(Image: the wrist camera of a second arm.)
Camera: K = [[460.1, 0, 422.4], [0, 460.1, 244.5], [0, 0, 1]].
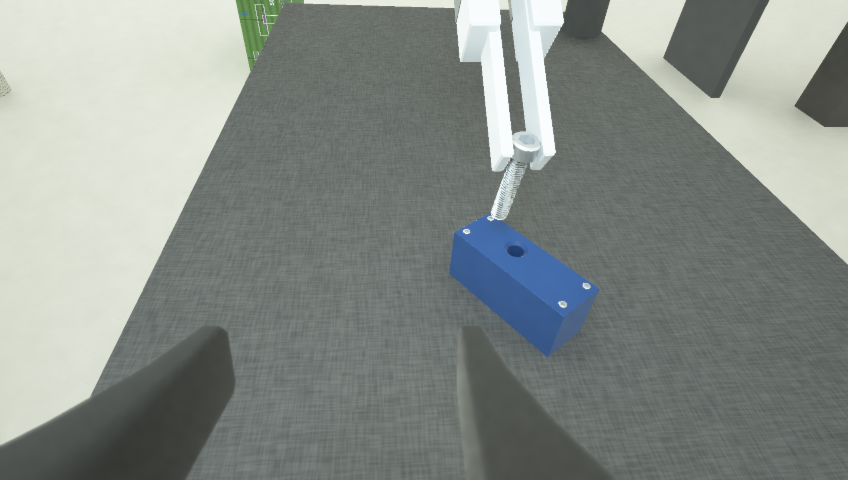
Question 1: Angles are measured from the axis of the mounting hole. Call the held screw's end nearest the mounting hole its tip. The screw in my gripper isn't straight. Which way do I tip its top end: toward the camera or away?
Away from the camera.
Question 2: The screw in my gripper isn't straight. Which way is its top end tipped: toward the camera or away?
Toward the camera.
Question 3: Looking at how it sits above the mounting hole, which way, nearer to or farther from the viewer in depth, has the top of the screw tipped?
Toward the viewer
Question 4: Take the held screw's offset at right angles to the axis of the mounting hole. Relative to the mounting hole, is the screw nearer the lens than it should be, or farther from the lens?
Farther
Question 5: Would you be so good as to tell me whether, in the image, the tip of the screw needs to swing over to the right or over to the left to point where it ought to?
It needs to swing 7° over to the right.
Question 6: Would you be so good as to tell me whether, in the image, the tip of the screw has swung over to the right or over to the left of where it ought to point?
It has swung 7° over to the left.
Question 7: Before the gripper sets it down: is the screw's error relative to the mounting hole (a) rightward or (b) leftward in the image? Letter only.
b
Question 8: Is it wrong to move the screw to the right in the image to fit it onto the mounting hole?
No
